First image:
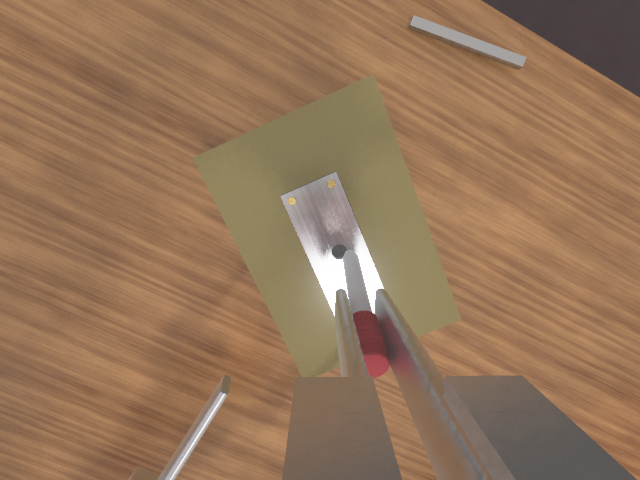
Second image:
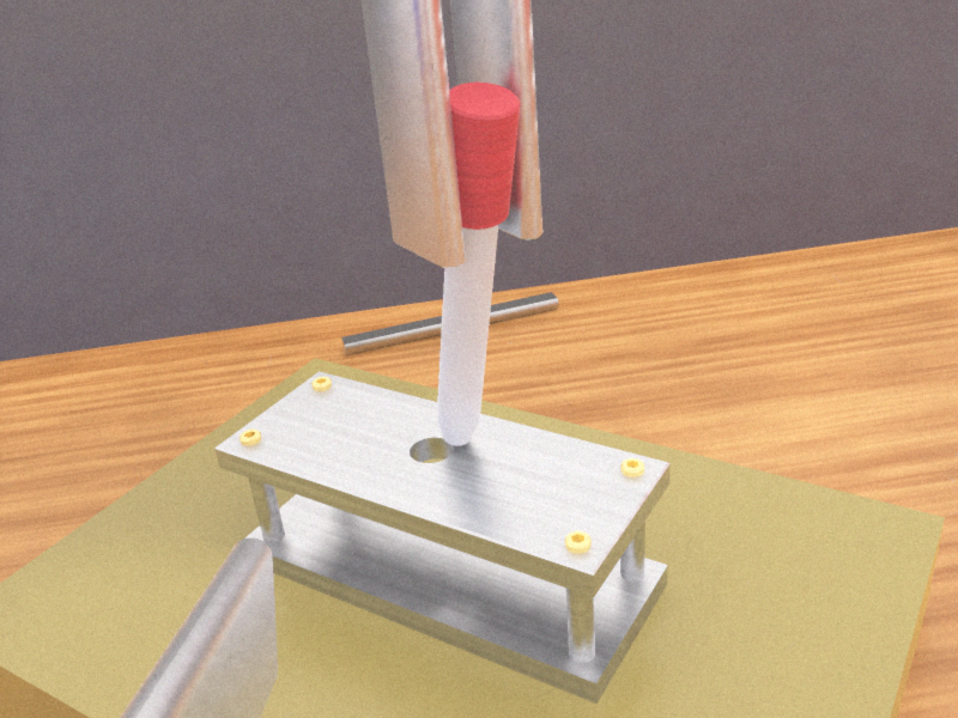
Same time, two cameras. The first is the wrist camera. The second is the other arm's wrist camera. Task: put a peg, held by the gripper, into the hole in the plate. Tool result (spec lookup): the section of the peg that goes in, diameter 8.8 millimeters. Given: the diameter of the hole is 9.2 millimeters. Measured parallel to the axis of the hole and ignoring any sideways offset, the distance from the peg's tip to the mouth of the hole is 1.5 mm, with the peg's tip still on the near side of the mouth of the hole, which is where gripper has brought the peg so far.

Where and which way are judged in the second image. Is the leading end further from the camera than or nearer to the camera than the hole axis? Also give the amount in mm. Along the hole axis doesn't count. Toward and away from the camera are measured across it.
2.1 mm further
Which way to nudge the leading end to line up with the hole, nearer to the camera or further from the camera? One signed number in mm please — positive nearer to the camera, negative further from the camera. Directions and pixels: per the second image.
2.1
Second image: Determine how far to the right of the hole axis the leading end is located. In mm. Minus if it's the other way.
5.6
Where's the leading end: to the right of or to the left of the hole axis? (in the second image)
right
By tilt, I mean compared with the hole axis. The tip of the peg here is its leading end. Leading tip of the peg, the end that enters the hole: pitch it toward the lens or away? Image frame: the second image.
Toward the lens
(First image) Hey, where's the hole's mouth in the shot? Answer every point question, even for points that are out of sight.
(339, 251)
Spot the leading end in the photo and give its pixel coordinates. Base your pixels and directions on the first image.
(349, 254)
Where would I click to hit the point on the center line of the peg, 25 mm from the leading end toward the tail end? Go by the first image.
(354, 278)
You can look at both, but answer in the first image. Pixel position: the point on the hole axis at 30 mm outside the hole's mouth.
(344, 266)
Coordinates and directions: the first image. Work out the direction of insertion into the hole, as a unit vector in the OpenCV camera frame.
[0.00, -0.18, 0.98]
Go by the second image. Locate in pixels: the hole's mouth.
(431, 450)
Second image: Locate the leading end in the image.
(457, 435)
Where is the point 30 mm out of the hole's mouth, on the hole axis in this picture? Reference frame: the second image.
(415, 321)
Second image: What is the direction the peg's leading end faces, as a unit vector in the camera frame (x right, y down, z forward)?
[-0.07, 0.74, 0.67]
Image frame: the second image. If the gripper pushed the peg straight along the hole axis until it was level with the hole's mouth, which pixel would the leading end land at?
(457, 441)
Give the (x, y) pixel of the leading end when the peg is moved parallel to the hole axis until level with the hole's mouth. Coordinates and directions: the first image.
(349, 253)
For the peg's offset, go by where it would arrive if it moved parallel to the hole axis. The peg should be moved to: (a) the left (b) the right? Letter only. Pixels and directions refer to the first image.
a
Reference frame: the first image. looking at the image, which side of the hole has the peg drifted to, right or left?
right
